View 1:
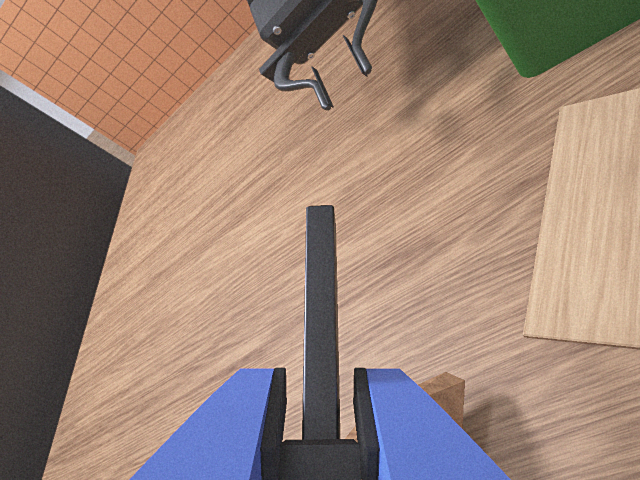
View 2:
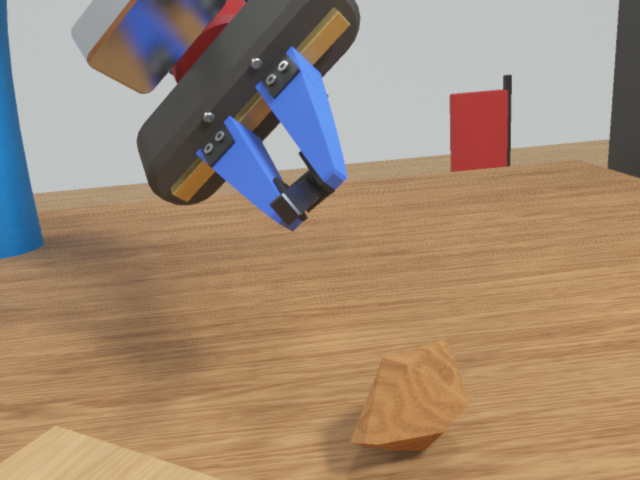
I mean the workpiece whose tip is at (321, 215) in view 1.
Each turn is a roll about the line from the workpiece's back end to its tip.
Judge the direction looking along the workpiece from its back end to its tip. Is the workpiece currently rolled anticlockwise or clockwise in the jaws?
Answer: anticlockwise
